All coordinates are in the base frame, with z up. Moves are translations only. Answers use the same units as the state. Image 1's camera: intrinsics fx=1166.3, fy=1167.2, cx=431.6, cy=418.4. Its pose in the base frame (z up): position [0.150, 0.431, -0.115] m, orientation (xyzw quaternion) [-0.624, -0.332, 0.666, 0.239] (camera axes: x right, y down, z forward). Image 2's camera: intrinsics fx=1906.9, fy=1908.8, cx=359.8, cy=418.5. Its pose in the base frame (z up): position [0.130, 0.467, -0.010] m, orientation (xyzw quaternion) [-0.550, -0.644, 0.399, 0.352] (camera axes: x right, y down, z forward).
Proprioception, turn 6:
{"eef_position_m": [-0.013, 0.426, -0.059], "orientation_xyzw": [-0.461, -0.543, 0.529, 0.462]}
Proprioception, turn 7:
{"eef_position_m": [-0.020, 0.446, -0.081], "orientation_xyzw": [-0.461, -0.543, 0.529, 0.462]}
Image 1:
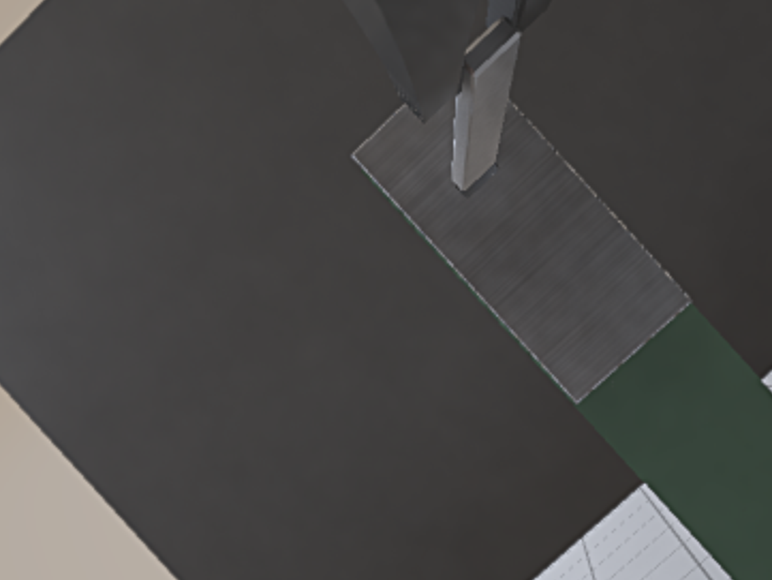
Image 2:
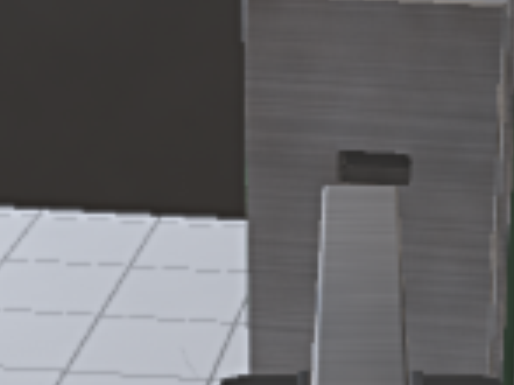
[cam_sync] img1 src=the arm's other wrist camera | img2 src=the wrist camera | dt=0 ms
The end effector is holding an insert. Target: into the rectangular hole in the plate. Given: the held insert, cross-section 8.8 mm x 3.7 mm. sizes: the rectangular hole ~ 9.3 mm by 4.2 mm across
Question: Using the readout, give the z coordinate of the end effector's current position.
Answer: -0.081 m
